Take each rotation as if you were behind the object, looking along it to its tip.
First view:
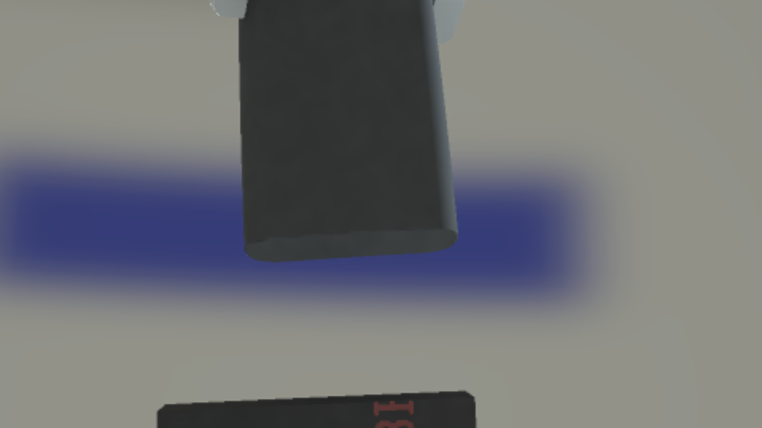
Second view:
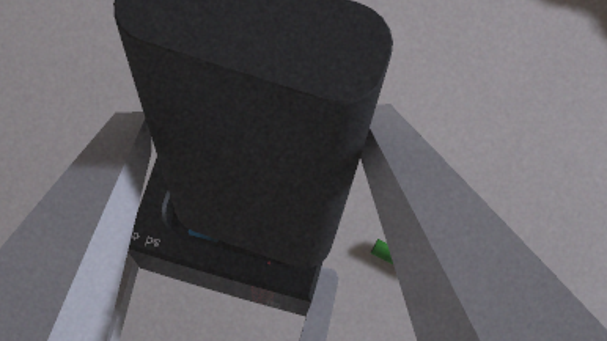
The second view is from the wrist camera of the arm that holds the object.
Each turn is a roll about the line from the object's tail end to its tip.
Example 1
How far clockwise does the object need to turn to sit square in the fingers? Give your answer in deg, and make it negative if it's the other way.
-22

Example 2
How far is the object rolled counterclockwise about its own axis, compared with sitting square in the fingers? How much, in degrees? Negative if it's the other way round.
-22
